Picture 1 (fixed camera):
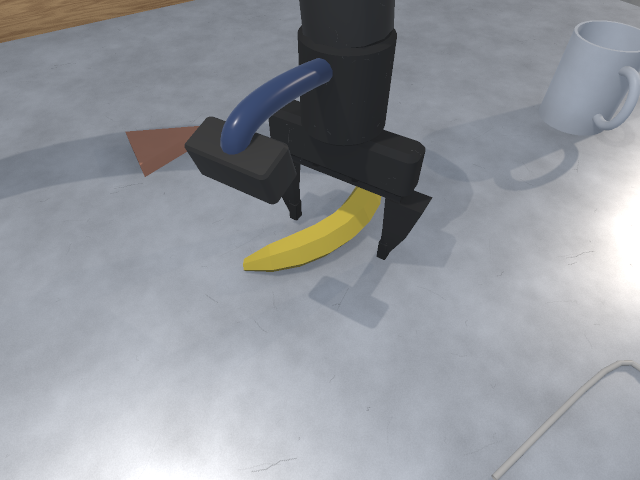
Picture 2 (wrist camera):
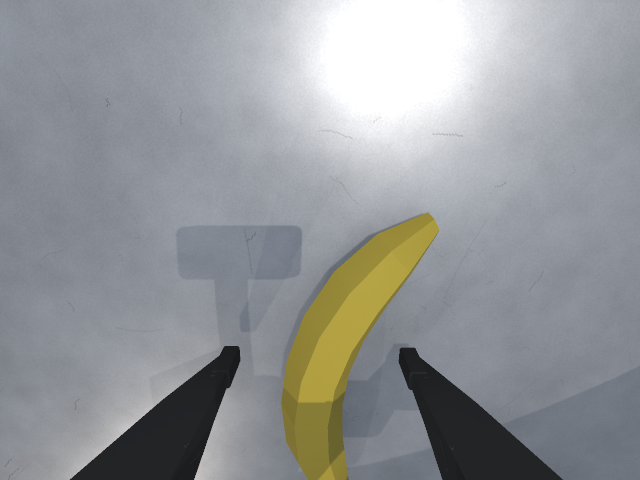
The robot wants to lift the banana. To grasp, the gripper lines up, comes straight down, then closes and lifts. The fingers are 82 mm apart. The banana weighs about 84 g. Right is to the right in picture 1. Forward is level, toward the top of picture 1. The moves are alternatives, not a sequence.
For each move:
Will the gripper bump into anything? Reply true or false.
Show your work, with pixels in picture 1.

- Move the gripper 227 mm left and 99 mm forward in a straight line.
Path of the gripper's tip: (337, 234) to (121, 165)
Height above the table: 7 mm to 7 mm
After 25 mm, a finger hits the banana at (353, 236).
Answer: true

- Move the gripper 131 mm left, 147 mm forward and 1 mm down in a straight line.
Path of the gripper's tip: (337, 234) to (218, 139)
Height above the table: 7 mm to 6 mm
After 25 mm, a finger hits the banana at (360, 229).
Answer: true

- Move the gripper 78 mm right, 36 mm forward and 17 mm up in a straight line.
Path of the gripper's tip: (337, 234) to (421, 194)
Height above the table: 7 mm to 24 mm
After 56 mm, a finger hits the banana at (354, 190).
Answer: true
